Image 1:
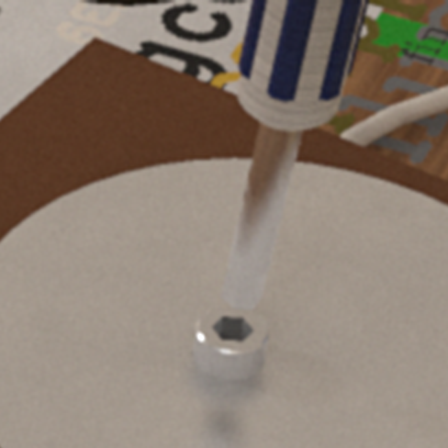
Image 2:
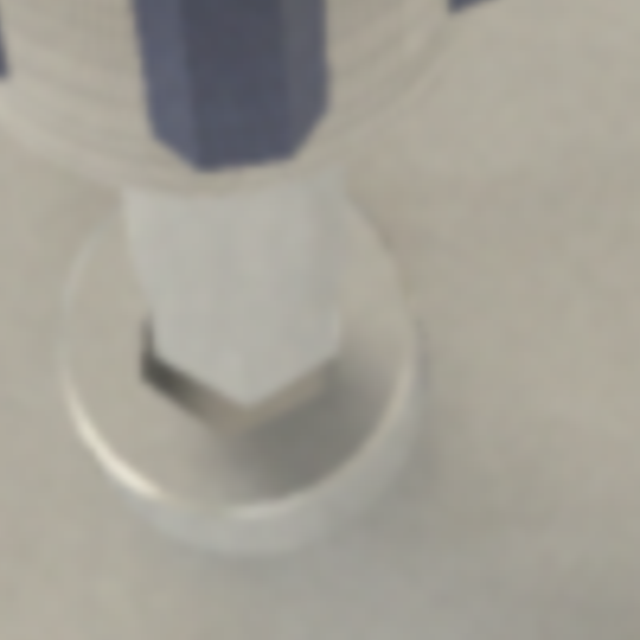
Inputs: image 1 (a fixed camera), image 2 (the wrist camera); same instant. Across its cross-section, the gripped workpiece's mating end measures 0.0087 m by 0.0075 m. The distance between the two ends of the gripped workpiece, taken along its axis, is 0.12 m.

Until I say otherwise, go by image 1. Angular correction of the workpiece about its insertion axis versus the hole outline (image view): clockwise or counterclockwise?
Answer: clockwise
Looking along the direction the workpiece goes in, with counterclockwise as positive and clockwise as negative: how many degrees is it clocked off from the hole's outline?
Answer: 6°
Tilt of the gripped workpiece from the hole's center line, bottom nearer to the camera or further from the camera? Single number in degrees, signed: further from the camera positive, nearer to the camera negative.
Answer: 0
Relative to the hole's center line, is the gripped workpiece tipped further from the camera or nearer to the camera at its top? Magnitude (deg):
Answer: 0°
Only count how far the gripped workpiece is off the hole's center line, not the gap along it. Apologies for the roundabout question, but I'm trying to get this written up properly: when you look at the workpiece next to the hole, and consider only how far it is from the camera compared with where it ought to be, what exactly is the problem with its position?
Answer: It's too close to the camera
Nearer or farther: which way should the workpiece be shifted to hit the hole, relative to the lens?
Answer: Farther
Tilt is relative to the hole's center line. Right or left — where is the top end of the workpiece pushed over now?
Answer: It is pushed over to the right.
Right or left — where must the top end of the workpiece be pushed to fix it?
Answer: It must be pushed to the left.
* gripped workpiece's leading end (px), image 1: [241, 299]
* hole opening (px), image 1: [232, 328]
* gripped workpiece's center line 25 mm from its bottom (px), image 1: [262, 209]
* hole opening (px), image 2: [236, 332]
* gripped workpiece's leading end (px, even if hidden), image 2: [247, 305]
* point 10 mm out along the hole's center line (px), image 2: [214, 276]
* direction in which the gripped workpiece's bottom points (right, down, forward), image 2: [0.01, 0.48, 0.88]
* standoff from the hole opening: 9.8 mm
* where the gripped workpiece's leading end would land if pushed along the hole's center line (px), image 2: [267, 360]
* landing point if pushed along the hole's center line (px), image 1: [235, 334]
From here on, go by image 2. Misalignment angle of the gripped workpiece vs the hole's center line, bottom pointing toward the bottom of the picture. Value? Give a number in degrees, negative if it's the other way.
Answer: 1
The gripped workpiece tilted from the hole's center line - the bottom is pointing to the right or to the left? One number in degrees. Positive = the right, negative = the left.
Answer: -4
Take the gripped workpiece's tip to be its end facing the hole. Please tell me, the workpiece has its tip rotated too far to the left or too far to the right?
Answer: Too far to the left.
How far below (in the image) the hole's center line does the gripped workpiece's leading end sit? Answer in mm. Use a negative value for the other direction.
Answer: 1.2
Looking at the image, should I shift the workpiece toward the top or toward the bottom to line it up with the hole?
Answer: Shift it toward the top of the image.
